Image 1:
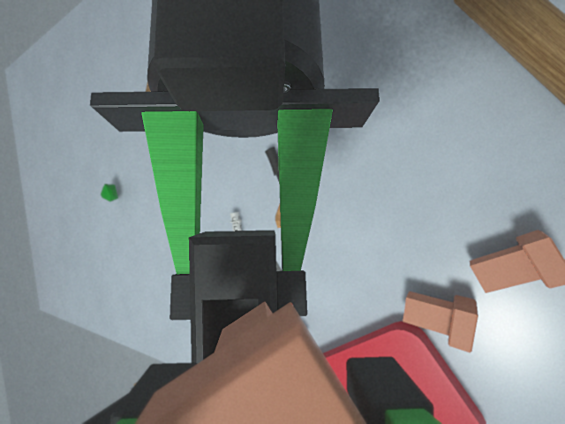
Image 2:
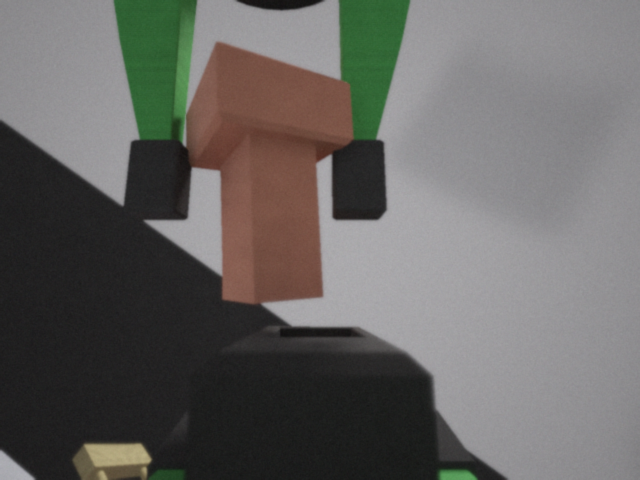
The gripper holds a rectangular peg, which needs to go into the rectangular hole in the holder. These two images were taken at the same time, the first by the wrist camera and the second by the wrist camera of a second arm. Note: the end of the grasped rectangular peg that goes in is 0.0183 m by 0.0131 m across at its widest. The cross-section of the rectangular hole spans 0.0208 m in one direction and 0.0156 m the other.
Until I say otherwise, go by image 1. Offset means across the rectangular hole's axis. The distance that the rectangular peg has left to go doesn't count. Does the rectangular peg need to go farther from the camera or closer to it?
Farther from the camera, by 2 mm.
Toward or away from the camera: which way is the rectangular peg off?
Toward the camera
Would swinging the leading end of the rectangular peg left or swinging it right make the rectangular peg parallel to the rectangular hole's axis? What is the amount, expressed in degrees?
Right, 2°
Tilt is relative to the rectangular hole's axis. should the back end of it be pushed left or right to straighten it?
left
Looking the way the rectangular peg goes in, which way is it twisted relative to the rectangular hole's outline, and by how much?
Counterclockwise, 31°
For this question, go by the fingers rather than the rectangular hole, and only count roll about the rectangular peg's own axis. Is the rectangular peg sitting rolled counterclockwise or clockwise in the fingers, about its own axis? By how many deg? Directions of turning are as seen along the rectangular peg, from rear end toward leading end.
Counterclockwise, 31°
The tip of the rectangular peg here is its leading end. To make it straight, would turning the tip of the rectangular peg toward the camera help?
Yes
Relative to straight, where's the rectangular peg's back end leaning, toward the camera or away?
It's leaning toward the camera.
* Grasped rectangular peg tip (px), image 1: (262, 345)
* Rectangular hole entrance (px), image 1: (231, 336)
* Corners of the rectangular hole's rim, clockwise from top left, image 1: (202, 300), (258, 299), (259, 372), (204, 374)
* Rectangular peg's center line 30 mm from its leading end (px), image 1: (266, 417)
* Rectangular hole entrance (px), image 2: (315, 331)
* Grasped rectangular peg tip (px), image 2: (269, 298)
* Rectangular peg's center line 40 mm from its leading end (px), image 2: (262, 102)
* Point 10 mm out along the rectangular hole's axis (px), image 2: (315, 278)
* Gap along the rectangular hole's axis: 6 mm
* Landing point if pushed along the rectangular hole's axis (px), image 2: (268, 331)
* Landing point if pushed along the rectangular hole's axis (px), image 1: (262, 334)
